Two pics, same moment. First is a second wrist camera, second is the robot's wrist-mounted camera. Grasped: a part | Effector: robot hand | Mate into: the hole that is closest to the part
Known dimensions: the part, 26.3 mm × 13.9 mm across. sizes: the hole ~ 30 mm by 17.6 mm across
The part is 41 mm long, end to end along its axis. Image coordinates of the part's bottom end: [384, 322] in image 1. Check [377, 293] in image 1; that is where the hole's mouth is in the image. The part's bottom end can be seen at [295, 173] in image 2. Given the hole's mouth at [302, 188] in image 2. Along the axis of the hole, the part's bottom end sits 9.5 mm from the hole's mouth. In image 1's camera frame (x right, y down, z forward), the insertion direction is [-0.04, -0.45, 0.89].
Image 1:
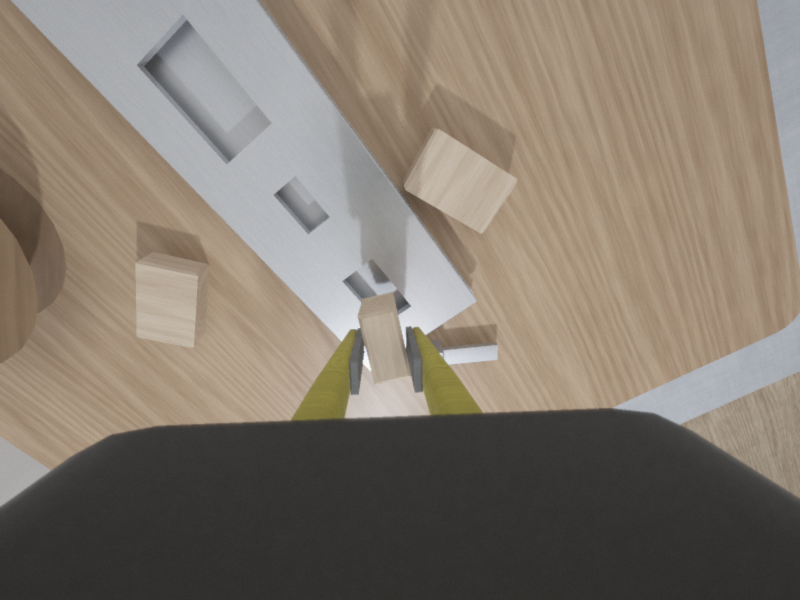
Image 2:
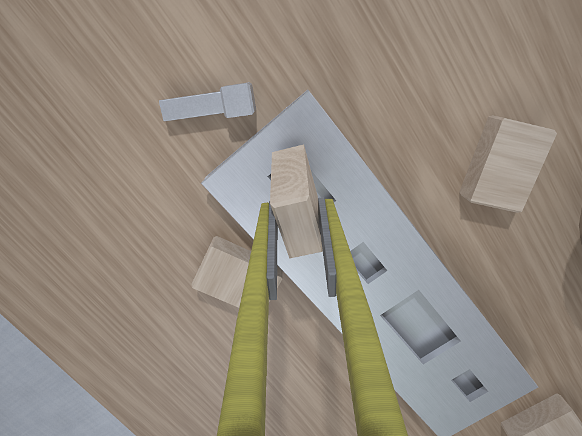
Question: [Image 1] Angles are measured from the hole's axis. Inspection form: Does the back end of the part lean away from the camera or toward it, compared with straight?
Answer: The back end leans 16.1° toward the camera.
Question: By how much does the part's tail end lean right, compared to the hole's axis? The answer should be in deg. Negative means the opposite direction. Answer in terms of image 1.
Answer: -0.3
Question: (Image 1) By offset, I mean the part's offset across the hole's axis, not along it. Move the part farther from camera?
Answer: No
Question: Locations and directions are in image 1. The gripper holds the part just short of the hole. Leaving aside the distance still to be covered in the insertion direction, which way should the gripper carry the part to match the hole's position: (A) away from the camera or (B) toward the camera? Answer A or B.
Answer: B
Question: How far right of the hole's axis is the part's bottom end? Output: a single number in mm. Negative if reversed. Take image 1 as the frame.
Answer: 2.9
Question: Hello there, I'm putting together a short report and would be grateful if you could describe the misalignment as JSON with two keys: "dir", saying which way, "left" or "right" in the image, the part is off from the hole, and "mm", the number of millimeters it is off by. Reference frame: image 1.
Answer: {"dir": "right", "mm": 2.9}
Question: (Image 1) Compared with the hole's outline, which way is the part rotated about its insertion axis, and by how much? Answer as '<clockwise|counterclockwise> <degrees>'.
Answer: clockwise 24.7
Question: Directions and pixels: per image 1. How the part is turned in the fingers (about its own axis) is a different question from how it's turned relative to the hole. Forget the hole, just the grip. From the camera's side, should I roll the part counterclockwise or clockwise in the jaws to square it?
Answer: clockwise
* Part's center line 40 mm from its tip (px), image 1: [385, 347]
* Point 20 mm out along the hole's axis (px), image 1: [377, 313]
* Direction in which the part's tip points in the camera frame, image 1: [-0.03, -0.18, 0.98]
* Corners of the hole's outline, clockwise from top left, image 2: [267, 176], [296, 152], [336, 200], [307, 222]
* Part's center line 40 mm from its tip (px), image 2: [298, 229]
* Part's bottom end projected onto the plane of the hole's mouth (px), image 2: [295, 168]
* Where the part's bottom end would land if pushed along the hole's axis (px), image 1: [384, 313]
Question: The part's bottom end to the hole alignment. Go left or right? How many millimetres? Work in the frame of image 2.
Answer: Right, 3.4 mm
